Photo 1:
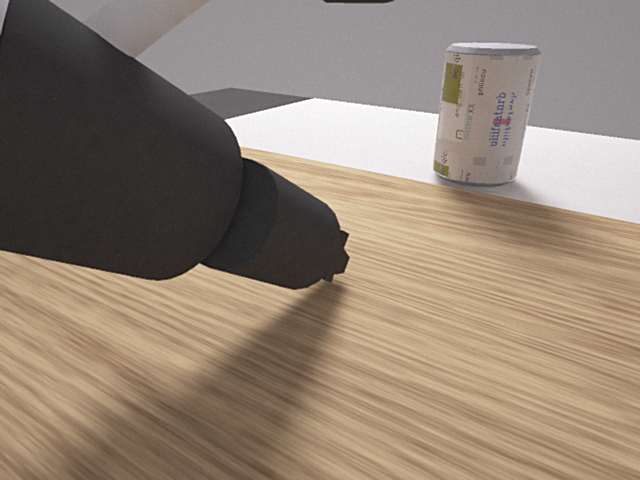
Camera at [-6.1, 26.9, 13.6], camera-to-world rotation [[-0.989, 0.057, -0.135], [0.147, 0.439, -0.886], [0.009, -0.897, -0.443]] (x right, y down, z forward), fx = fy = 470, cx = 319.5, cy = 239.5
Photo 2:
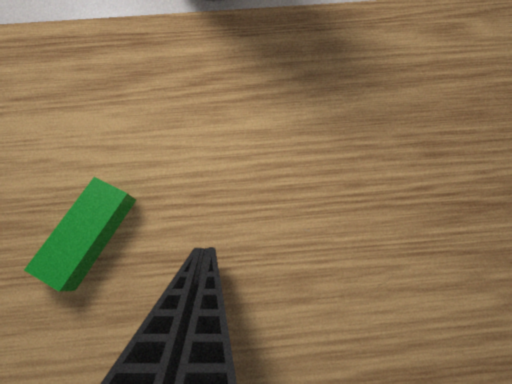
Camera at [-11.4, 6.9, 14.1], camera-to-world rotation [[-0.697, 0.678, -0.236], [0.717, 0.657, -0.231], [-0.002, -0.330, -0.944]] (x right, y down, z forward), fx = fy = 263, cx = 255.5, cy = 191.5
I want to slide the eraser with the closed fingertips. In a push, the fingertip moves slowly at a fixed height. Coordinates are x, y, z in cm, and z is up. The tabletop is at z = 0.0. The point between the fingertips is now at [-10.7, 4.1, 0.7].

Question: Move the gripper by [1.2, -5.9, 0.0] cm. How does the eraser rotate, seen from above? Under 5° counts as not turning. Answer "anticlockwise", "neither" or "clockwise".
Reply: anticlockwise

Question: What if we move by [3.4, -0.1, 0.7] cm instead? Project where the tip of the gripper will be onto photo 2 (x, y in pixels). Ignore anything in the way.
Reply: [144, 305]

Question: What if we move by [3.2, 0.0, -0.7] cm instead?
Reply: [159, 303]

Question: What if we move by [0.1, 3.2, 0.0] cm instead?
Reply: [248, 304]

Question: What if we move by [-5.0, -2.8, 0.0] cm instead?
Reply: [239, 154]

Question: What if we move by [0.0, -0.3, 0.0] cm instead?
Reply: [202, 250]
